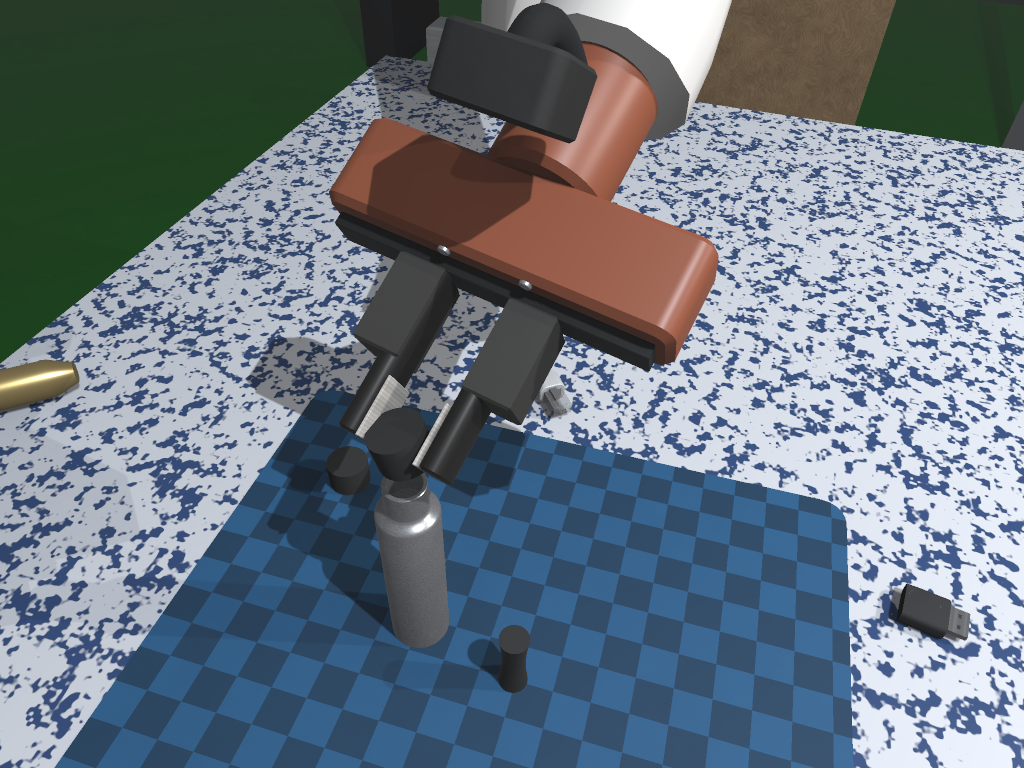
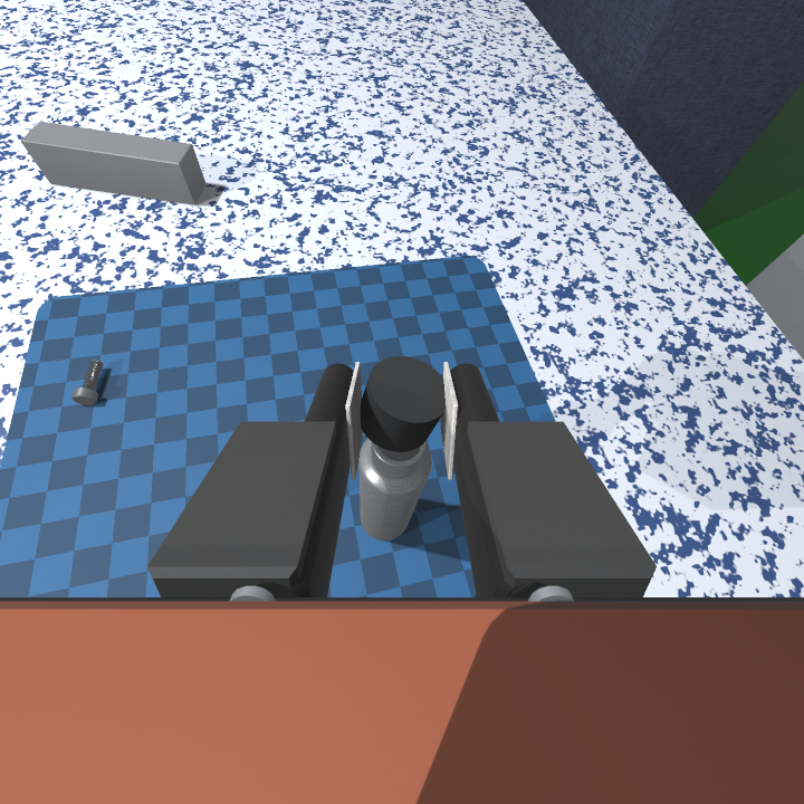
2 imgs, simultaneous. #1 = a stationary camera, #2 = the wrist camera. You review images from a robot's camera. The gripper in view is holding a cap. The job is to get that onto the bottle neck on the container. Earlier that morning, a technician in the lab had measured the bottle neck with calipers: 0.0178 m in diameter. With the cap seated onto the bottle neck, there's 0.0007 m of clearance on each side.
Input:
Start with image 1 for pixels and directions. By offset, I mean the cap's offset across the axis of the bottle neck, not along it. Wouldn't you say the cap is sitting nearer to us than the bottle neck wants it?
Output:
Yes
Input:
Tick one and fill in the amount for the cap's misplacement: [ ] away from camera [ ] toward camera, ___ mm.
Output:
Toward camera, 1.4 mm
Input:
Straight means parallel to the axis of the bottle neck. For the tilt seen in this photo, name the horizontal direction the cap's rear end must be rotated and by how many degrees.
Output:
Right, 14°
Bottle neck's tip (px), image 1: [404, 483]
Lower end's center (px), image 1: [407, 457]
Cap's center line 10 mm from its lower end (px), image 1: [398, 439]
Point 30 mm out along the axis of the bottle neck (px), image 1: [397, 428]
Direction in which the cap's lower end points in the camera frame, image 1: [0.22, 0.70, 0.68]
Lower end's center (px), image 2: [394, 419]
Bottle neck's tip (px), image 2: [399, 440]
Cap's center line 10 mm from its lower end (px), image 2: [404, 399]
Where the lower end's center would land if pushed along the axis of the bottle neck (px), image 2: [391, 440]
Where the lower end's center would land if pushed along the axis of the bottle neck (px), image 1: [410, 485]
